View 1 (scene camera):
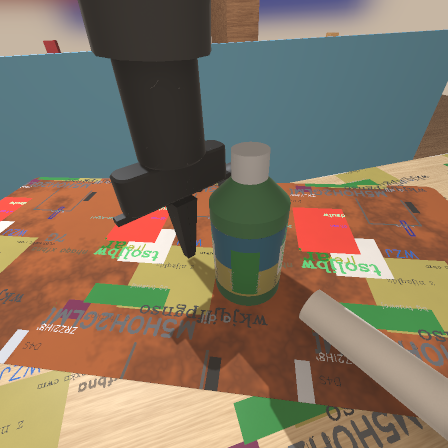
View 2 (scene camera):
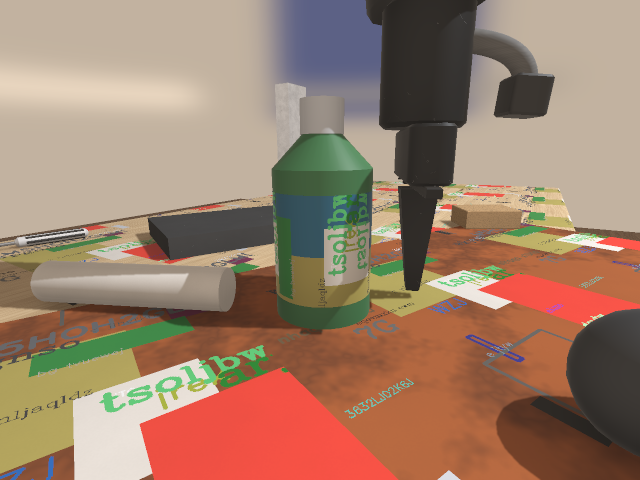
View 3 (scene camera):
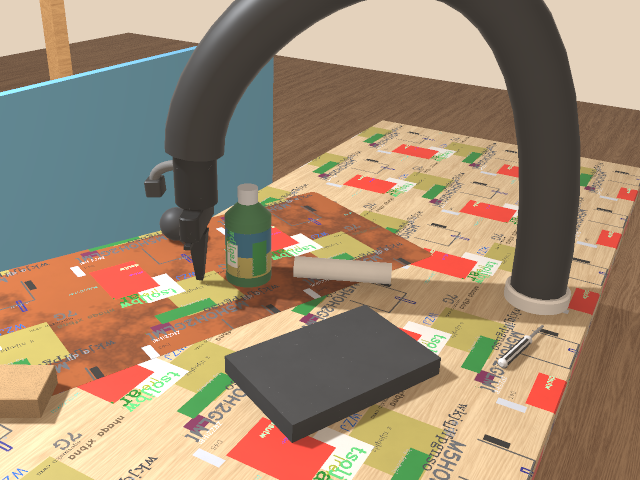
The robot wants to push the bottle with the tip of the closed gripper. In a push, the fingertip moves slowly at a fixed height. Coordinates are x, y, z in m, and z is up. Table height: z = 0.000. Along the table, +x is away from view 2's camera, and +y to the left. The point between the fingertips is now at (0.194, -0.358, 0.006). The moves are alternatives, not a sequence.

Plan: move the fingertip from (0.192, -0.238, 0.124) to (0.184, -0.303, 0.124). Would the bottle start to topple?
Yes

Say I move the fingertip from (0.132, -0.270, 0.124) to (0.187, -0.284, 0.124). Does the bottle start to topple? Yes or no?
Yes
